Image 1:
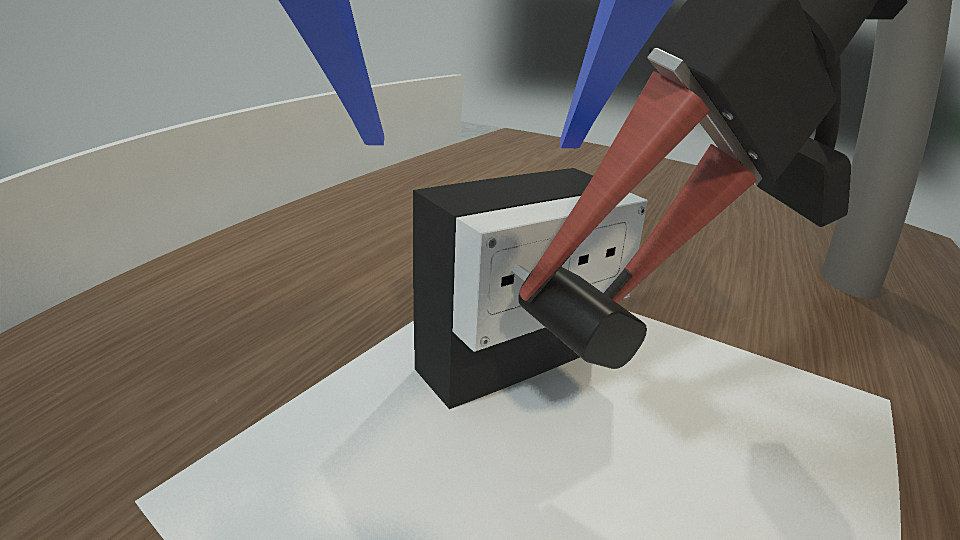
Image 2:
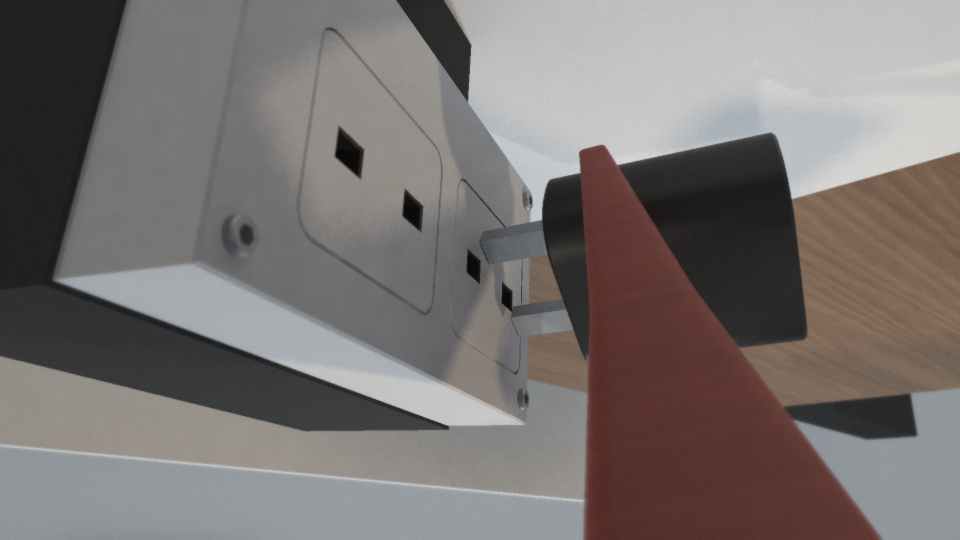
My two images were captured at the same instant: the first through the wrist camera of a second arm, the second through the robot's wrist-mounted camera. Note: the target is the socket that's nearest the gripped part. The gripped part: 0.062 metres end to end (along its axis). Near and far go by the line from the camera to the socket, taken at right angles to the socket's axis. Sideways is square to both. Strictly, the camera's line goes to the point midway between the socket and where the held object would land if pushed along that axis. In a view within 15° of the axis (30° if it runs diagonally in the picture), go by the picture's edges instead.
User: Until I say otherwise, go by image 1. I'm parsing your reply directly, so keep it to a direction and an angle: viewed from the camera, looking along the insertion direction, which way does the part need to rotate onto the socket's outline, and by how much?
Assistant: counterclockwise 31.9°
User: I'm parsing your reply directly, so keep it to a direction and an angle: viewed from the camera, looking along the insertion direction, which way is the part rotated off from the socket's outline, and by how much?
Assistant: clockwise 31.9°
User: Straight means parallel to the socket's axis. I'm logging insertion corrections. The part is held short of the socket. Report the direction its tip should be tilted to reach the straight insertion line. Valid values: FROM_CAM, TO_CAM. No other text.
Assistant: FROM_CAM
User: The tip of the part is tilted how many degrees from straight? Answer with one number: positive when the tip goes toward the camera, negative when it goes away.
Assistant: +3.0°
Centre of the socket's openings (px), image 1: (525, 275)
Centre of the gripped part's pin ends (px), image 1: (530, 274)
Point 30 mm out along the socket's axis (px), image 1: (564, 302)
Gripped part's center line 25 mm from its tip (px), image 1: (562, 299)
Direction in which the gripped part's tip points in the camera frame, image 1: [-0.55, -0.47, 0.70]
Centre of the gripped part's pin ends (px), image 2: (499, 286)
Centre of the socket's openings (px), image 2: (491, 282)
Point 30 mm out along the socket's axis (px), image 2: (620, 271)
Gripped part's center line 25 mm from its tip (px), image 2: (608, 268)
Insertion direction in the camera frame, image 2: [-0.93, 0.09, 0.36]
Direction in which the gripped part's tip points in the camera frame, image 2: [-0.93, 0.16, 0.34]
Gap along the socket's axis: 2.6 mm
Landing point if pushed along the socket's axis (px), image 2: (489, 287)
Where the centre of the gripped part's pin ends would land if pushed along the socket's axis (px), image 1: (527, 272)
